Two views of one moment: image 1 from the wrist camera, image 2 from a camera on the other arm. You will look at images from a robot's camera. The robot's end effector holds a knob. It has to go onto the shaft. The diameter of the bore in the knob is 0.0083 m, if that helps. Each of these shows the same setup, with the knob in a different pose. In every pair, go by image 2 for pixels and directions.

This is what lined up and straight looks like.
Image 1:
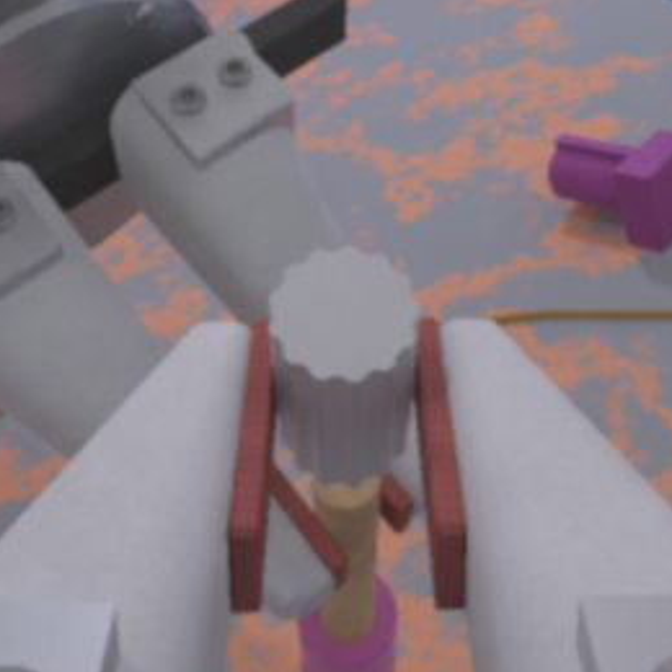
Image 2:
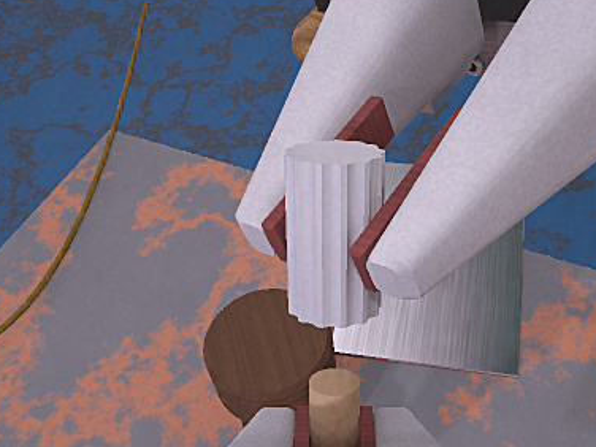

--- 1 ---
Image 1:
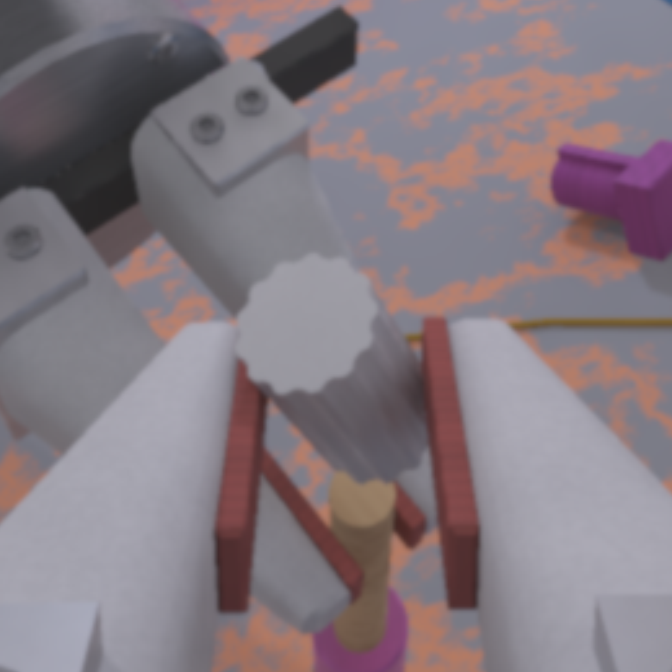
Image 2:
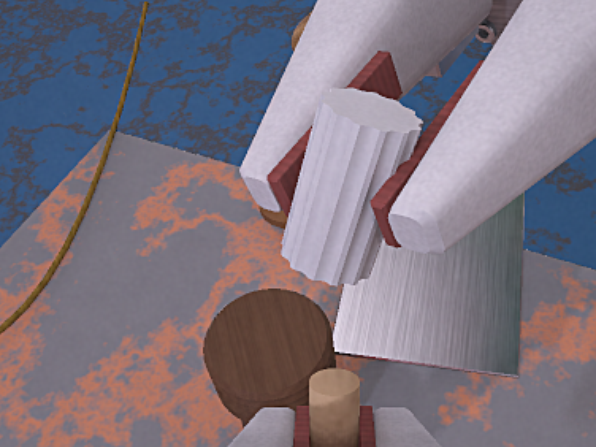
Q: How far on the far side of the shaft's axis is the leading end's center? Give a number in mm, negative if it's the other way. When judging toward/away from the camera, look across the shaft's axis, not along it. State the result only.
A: 1.2
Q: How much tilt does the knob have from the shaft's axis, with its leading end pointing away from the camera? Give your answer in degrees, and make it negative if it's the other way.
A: 9.7
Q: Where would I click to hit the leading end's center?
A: (326, 257)
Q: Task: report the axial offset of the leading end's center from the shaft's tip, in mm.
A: 20.7

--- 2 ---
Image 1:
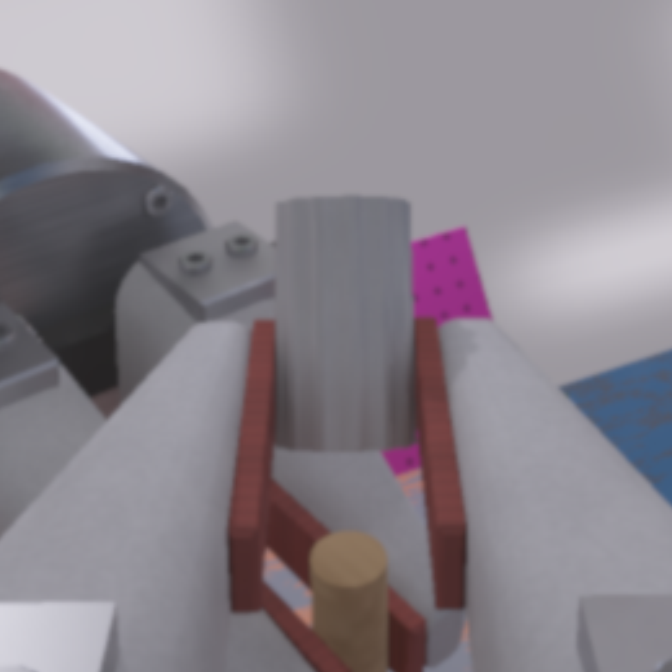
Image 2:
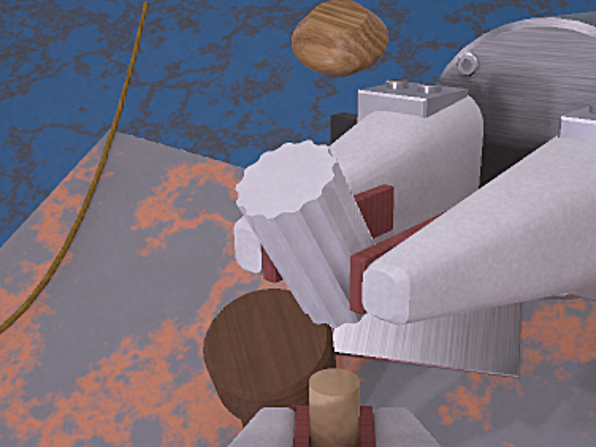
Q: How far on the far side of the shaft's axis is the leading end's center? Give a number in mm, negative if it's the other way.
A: 1.6
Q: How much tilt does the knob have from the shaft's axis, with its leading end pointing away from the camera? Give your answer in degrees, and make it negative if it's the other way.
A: 25.6
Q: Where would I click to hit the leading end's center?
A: (344, 289)
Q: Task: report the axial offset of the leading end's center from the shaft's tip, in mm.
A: 15.3
